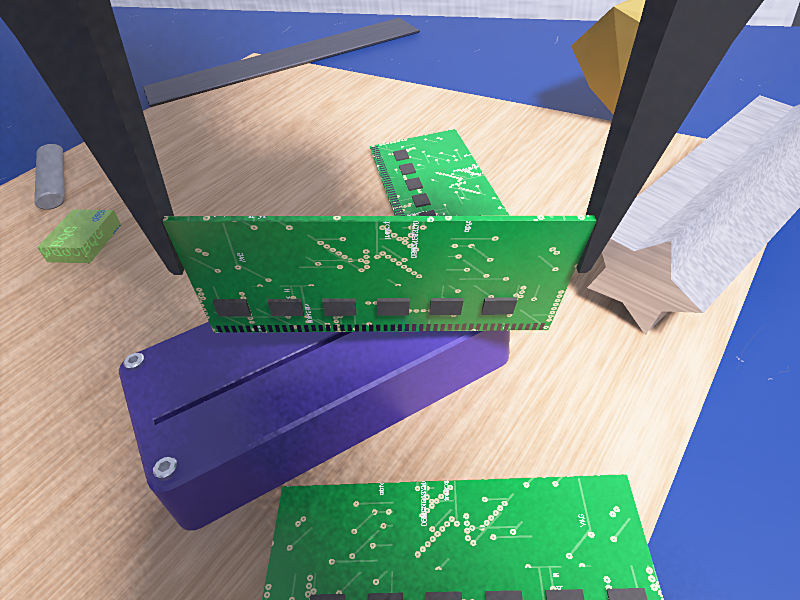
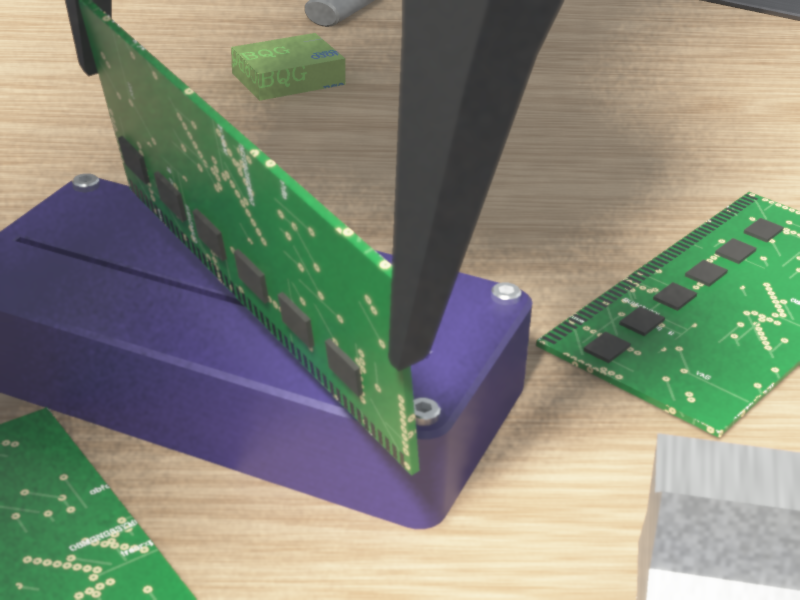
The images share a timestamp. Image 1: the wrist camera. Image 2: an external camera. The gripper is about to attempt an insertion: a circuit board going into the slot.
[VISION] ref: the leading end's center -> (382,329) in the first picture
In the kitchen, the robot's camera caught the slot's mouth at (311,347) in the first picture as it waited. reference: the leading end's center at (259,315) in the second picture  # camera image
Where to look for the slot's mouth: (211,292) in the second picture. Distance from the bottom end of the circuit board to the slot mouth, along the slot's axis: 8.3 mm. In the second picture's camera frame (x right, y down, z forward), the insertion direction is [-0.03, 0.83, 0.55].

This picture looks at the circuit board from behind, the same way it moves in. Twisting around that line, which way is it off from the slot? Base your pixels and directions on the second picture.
Clockwise.

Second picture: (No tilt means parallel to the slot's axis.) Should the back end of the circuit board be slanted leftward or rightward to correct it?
It should be slanted rightward.

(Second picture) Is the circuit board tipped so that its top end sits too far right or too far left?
left

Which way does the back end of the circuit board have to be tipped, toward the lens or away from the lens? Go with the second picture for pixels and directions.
Away from the lens

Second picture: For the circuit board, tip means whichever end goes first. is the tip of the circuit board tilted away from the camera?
yes

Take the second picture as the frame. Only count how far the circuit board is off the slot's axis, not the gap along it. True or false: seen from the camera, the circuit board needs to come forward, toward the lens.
False

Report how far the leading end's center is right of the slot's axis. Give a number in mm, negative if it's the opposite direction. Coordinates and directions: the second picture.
+9.0

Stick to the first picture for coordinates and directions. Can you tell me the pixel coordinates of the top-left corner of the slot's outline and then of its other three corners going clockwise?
(160,415), (437,286), (440,289), (162,420)

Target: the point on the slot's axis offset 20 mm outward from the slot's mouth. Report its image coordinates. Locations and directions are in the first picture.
(296,299)

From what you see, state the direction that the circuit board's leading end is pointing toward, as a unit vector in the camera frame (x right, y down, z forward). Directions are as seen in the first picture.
[-0.02, 0.57, 0.82]

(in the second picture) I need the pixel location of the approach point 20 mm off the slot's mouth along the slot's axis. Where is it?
(206,206)

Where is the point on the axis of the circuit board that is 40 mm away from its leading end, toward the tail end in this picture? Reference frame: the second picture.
(226,148)

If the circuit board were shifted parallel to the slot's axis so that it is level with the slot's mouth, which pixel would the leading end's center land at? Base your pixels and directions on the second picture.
(260,351)

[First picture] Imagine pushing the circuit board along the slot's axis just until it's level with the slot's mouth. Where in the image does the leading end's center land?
(386,348)

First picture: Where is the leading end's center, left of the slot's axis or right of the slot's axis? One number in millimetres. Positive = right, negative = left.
+21.4

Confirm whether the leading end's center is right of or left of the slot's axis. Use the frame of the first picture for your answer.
Right

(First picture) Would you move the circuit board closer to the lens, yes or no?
No

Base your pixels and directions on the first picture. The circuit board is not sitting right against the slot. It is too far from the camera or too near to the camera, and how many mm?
Too near to the camera, by 7.8 mm.

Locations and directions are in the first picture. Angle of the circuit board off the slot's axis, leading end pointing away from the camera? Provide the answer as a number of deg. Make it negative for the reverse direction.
+13

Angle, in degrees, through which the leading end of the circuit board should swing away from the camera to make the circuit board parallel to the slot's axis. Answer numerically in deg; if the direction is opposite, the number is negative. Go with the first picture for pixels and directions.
-13
